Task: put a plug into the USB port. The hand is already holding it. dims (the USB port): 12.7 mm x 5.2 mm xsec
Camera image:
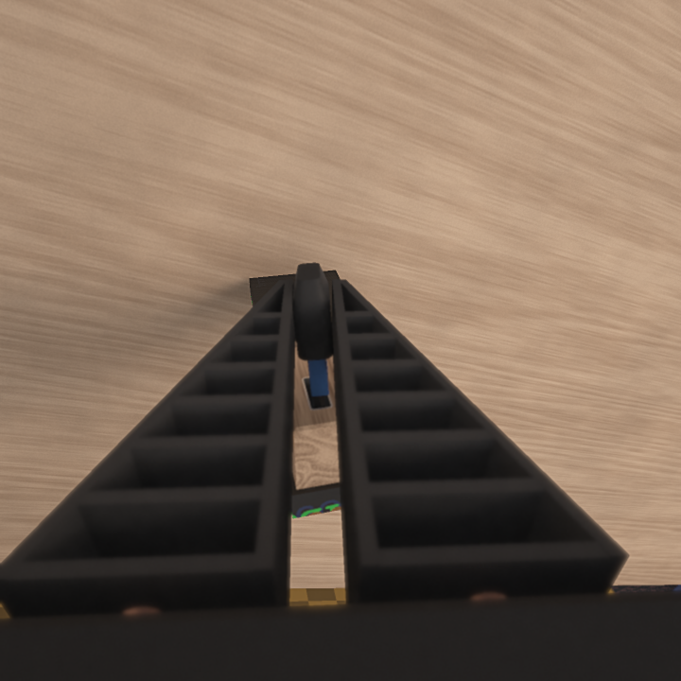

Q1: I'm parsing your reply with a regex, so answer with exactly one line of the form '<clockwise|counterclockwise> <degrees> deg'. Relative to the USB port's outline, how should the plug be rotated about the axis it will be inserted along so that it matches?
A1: counterclockwise 10 deg
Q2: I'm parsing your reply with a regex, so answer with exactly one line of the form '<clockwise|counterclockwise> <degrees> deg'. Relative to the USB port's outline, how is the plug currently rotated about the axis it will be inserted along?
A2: clockwise 10 deg
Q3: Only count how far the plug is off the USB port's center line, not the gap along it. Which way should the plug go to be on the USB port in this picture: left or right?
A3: left
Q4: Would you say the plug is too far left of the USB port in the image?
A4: No
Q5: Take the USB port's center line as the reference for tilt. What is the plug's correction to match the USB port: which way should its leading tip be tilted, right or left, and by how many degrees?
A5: Left, 4 degrees
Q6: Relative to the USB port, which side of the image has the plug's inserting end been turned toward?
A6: Right
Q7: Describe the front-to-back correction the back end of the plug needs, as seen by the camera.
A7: Leaning toward the camera
